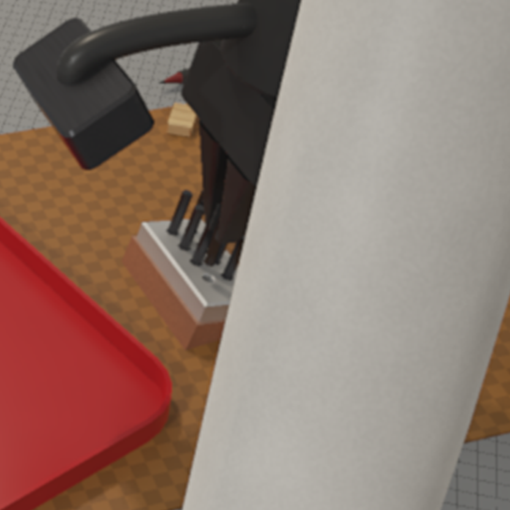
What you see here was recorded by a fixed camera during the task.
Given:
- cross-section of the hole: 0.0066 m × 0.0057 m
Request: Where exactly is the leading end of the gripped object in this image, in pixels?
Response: (209, 263)

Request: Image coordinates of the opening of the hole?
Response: (208, 278)

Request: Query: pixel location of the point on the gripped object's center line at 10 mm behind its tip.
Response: (215, 247)

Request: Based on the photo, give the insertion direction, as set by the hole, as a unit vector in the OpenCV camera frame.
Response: [-0.23, 0.71, 0.66]

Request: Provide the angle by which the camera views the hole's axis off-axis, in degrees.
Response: 57°

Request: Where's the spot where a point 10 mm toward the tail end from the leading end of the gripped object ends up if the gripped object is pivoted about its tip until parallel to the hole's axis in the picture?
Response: (216, 247)

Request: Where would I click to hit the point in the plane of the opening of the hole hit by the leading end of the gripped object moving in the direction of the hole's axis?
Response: (203, 278)

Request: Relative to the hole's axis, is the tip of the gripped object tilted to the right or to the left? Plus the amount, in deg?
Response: right, 3°

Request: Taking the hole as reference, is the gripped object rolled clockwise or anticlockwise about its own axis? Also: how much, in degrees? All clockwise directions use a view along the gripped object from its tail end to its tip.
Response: Can't tell exactly from this view: probably between 15° clockwise and 42° anticlockwise. I'd look again from closer, or from another side.

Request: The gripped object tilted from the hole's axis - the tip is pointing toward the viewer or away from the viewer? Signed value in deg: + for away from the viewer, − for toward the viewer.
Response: 3

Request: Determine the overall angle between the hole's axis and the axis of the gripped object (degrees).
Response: 4°
